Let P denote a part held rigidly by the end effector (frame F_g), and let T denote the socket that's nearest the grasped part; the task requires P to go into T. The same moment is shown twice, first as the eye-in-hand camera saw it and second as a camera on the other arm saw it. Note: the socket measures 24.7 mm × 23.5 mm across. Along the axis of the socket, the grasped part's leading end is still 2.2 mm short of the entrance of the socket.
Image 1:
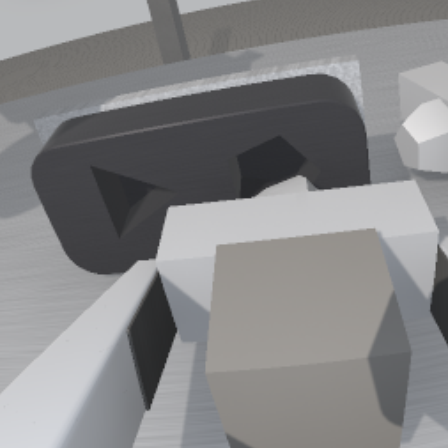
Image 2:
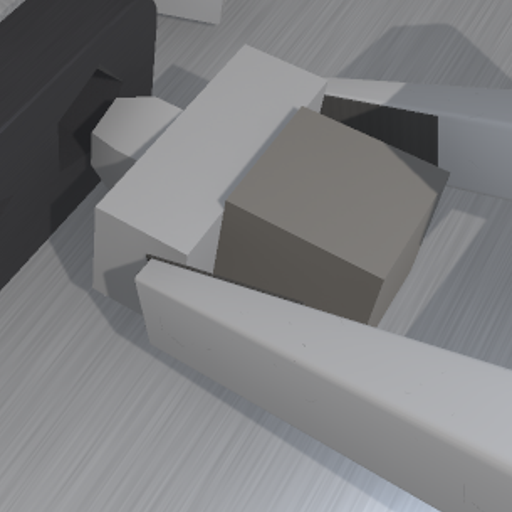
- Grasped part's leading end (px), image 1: (292, 200)
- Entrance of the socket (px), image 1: (272, 178)
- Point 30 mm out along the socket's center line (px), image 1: (273, 251)
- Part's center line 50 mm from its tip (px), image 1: (306, 341)
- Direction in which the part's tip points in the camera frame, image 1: [-0.02, -0.53, 0.85]
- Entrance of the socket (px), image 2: (88, 117)
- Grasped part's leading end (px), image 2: (108, 131)
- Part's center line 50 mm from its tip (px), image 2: (315, 233)
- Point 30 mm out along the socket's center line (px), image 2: (210, 182)
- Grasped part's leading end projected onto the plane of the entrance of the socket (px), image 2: (100, 126)
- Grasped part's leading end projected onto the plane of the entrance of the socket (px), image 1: (292, 196)
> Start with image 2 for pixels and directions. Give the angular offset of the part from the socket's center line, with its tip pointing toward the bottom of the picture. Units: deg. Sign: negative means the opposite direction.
1
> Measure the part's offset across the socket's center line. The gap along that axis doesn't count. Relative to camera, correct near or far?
Near
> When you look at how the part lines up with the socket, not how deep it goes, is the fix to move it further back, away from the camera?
No
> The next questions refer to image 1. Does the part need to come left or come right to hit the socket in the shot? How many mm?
Left, 5 mm
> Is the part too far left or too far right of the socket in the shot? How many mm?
Right, 5 mm
